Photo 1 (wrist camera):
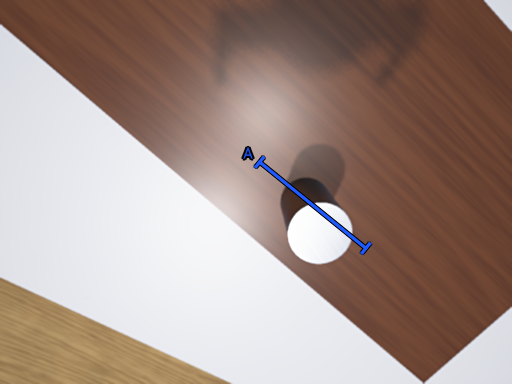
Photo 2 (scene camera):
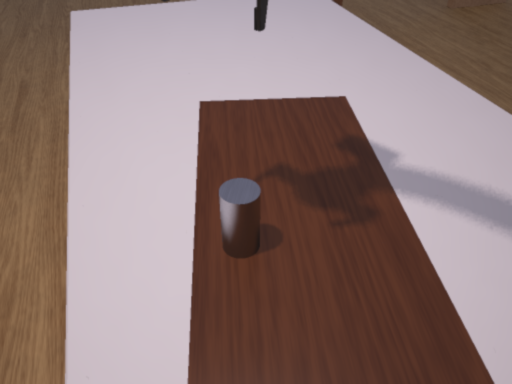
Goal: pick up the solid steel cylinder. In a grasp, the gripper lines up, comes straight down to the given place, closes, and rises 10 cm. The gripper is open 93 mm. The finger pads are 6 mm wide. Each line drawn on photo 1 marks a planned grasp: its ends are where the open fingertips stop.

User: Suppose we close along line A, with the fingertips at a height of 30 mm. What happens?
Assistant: It's held firmly, and lifts cleanly.
